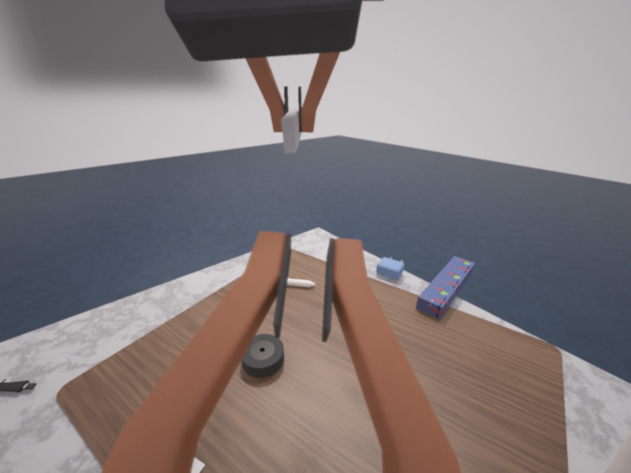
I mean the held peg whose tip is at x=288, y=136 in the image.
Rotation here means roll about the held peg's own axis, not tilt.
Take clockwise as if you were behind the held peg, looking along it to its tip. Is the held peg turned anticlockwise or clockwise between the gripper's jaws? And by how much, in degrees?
Clockwise, 4°
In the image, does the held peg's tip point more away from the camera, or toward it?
Toward
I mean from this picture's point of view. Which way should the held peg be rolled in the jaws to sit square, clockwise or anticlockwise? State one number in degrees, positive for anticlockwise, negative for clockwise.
-4
